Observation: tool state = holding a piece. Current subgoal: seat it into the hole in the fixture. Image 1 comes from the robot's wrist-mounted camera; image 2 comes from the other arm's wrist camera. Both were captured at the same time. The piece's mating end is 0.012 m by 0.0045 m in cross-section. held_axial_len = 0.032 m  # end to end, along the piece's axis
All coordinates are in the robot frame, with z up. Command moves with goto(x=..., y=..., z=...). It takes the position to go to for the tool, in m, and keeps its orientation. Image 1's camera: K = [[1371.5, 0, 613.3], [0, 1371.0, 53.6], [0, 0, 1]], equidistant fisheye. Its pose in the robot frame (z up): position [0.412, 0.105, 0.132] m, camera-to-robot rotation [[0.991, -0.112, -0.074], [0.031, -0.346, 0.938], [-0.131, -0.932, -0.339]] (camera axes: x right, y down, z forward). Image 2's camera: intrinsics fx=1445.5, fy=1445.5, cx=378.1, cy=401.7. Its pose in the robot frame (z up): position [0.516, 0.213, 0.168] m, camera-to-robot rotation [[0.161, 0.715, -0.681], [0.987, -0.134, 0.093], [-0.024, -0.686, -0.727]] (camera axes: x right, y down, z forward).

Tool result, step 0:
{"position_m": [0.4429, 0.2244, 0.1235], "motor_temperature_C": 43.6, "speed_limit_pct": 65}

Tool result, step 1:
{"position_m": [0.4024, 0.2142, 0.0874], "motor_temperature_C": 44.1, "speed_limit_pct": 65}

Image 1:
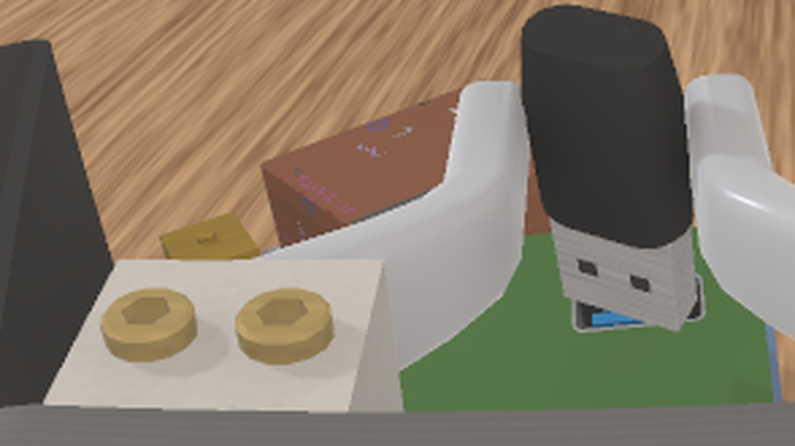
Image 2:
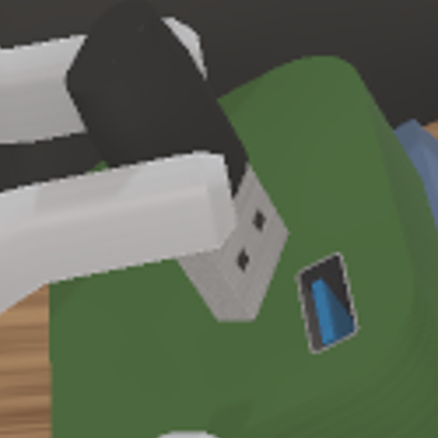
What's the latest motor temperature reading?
44.1 C

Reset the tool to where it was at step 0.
goto(x=0.4429, y=0.2244, z=0.1235)
